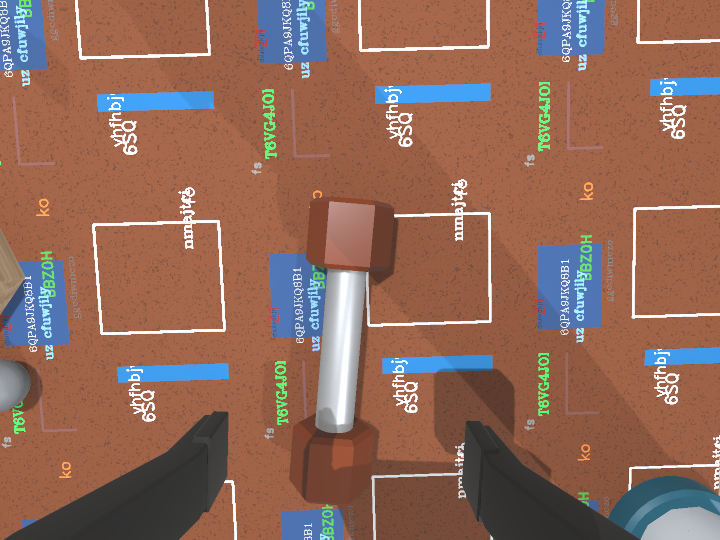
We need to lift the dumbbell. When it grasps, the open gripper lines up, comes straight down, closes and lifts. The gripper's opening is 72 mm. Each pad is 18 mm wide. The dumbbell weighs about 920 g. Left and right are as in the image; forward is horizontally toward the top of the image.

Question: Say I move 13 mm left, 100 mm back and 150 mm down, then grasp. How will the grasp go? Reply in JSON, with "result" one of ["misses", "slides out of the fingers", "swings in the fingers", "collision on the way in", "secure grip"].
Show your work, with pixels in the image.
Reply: Open fingertips: (275, 487) and (386, 491)
Their height above the table: 19 mm
Way in: clear.
The fingers overlap it by 25 mm from their tips.
Width at the pads: 51 mm
Once gripped, the pads press on it head-on.
Weight: about 920 g
Center of mass: (340, 347), 90 mm horizontally from the middle of where it's gripped
That's more twist than the pads can resist.
Answer: {"result": "swings in the fingers"}
